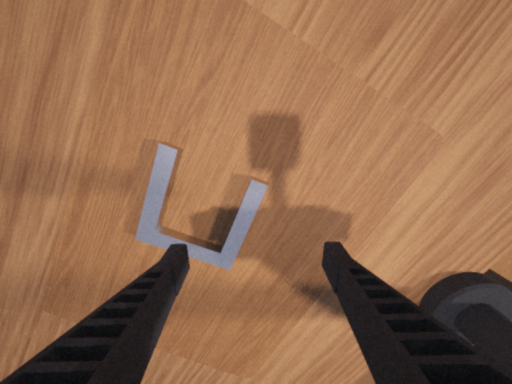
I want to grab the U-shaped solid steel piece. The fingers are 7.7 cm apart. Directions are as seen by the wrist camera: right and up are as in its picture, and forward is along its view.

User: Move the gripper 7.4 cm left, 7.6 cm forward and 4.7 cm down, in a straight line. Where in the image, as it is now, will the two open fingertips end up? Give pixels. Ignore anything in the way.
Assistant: (137, 279) and (218, 278)

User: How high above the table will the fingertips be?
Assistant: 2.6 cm

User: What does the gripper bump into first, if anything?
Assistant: Nothing

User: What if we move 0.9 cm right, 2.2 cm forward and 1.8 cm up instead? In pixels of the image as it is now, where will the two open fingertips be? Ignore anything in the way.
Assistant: (213, 219) and (325, 218)

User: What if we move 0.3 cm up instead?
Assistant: (188, 251) and (322, 249)
